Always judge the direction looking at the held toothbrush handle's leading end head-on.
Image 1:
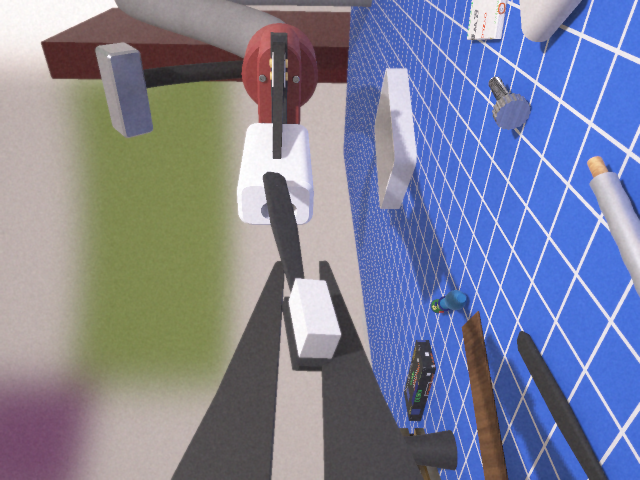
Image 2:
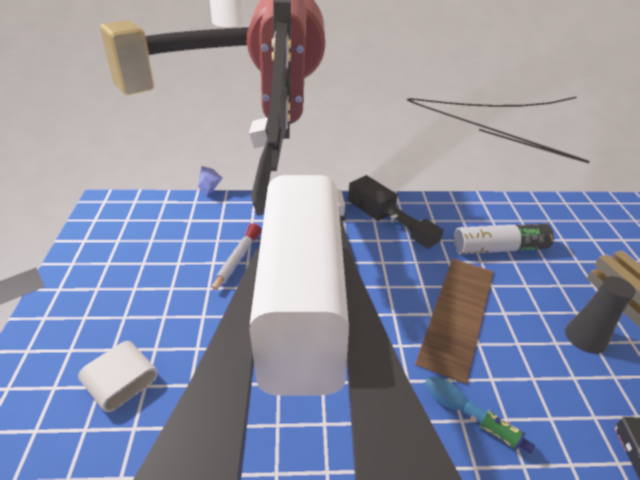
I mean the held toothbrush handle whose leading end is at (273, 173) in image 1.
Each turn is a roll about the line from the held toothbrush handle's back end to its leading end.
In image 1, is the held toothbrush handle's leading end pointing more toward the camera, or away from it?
Away

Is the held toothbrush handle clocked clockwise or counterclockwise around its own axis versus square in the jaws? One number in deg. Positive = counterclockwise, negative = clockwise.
15
